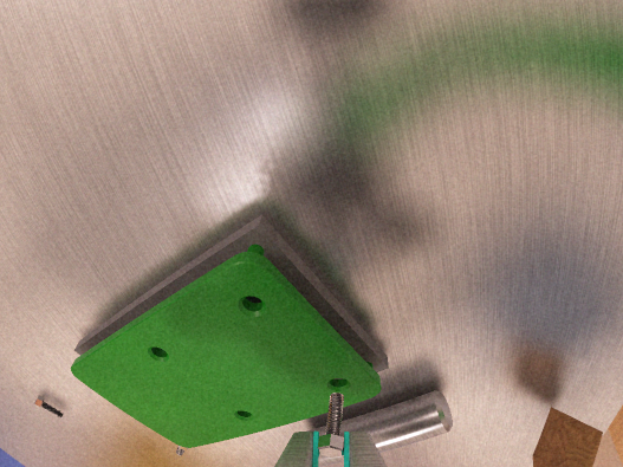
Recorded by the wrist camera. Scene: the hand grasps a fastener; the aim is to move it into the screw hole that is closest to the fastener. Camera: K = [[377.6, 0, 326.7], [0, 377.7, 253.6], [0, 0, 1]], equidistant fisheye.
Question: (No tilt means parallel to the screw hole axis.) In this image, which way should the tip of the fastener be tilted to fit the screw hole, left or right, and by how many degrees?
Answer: Left, 5 degrees
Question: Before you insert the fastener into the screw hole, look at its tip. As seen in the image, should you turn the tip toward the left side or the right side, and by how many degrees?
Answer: The left side, 5 degrees
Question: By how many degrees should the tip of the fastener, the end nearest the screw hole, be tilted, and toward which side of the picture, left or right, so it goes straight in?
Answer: 5° to the left
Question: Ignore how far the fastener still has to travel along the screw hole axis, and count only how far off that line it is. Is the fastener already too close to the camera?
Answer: Yes
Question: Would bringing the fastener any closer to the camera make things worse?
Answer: Yes
